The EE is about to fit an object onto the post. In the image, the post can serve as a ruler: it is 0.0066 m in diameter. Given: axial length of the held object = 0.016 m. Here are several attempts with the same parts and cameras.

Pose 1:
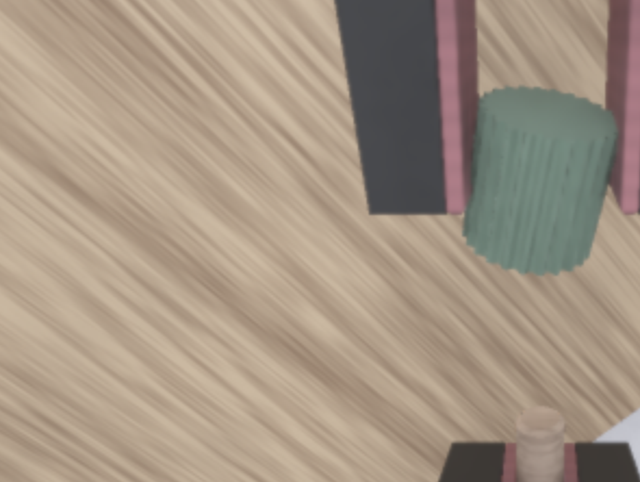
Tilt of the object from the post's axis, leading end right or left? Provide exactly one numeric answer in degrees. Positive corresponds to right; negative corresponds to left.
-10

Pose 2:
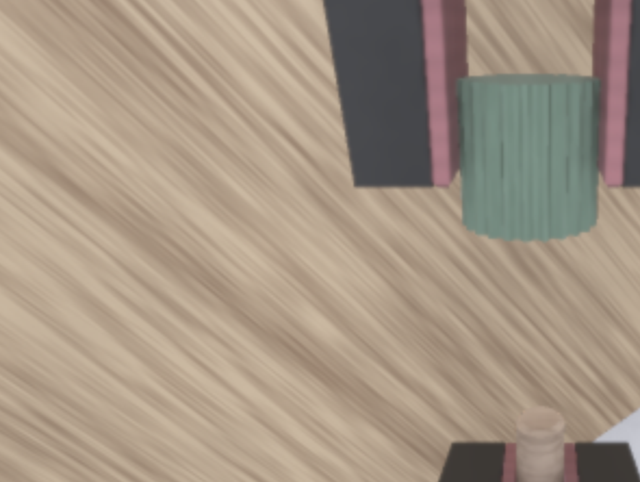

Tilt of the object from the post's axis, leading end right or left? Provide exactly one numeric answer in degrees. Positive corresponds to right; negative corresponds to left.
0

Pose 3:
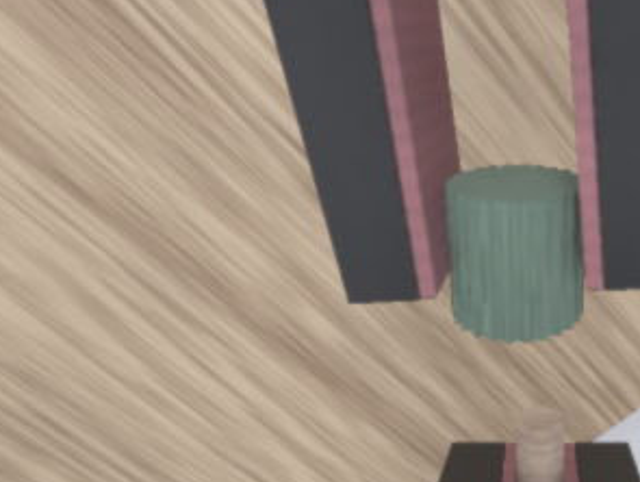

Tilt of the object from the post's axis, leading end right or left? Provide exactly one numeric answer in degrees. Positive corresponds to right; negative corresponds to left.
0

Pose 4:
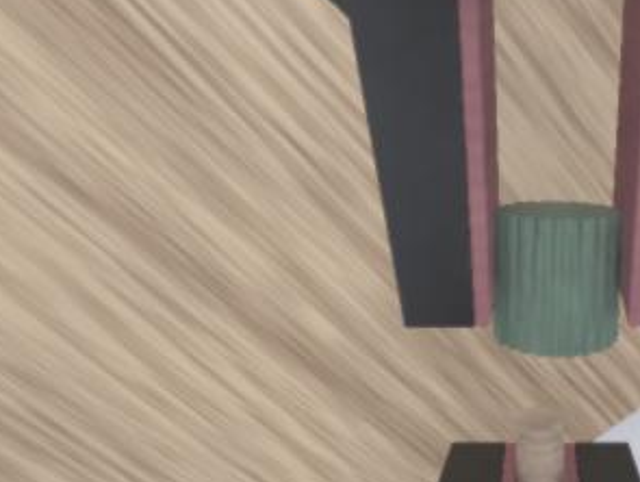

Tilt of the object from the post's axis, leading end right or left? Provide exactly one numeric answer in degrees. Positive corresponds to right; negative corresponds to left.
-1

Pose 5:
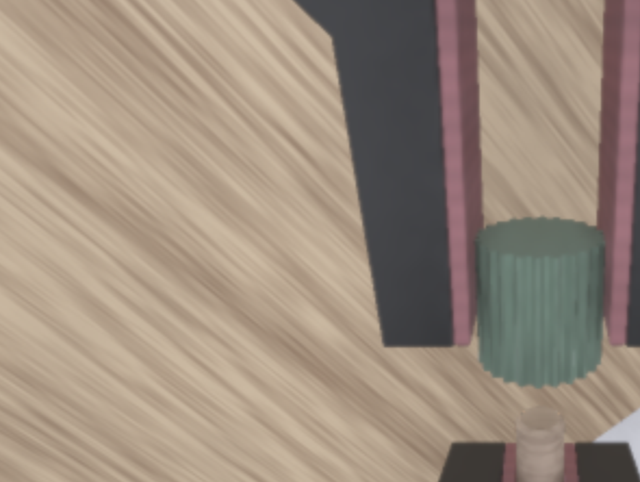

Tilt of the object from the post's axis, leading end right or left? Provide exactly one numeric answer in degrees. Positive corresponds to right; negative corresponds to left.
0

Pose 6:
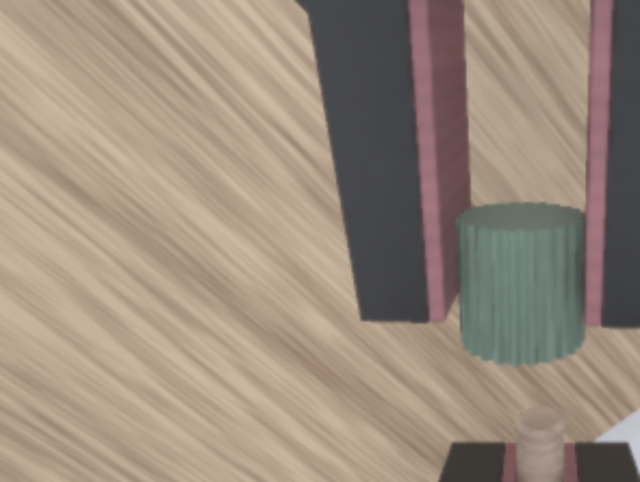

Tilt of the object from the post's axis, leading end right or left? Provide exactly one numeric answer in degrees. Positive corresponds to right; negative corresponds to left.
0

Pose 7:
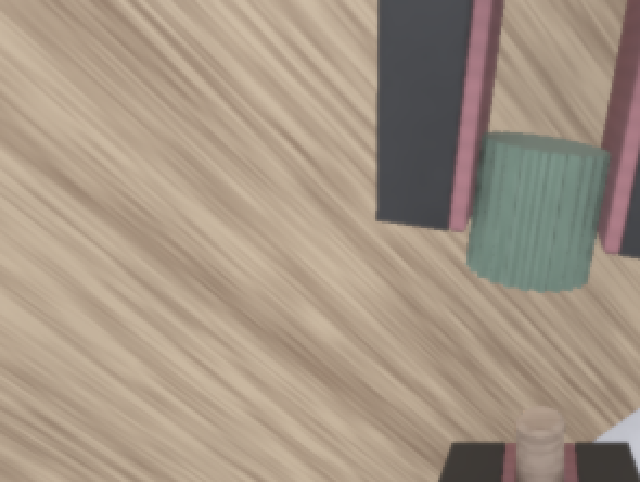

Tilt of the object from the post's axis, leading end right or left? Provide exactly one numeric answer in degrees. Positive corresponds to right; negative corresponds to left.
-9

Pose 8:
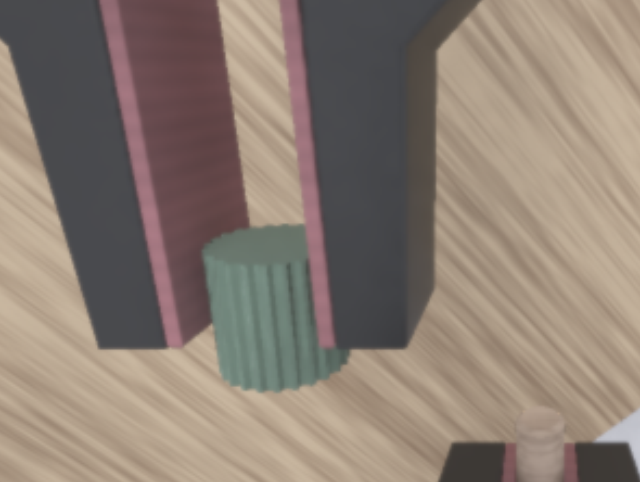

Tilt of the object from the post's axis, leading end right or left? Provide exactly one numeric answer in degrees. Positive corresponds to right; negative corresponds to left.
-3
